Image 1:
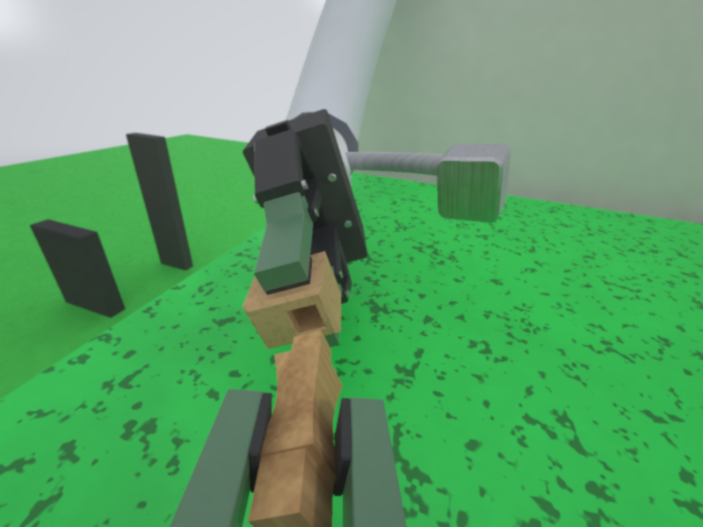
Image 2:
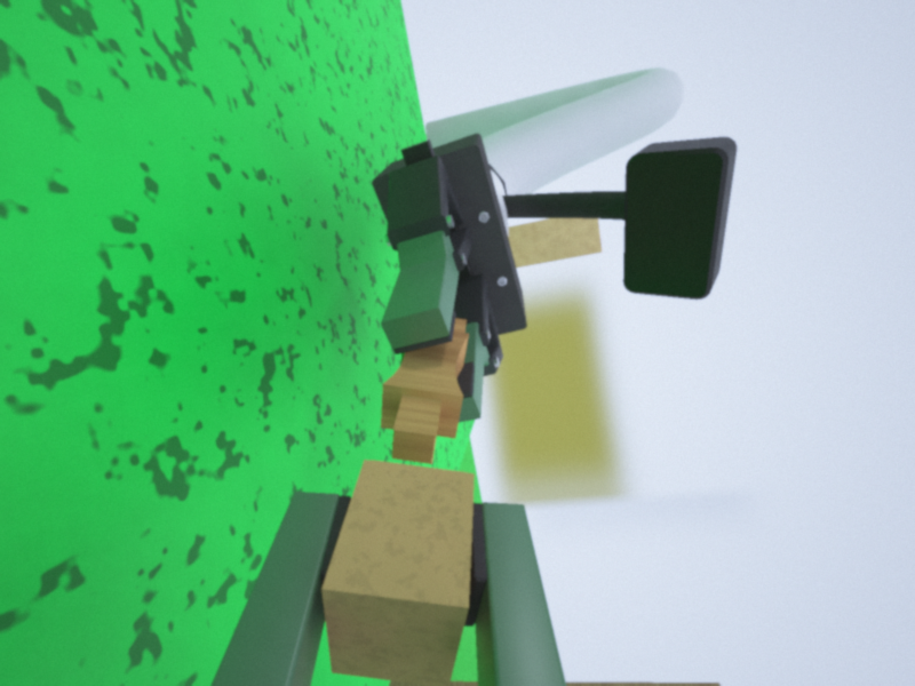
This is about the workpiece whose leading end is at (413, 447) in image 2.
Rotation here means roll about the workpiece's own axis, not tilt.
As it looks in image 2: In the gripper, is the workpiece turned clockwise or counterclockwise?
Clockwise

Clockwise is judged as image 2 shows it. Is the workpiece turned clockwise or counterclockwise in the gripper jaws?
Clockwise
